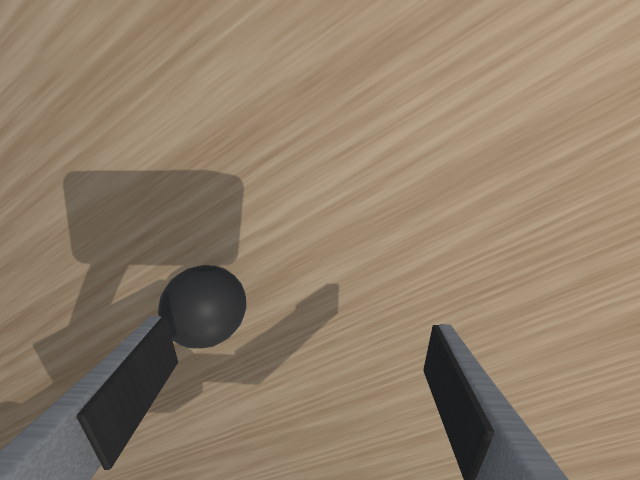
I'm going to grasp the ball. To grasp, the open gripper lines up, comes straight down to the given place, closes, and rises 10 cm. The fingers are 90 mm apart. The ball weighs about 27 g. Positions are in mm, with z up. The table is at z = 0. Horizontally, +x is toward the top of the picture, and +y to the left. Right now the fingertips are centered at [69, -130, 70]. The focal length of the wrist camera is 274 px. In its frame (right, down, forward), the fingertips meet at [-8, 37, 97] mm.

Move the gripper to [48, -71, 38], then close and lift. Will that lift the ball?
No
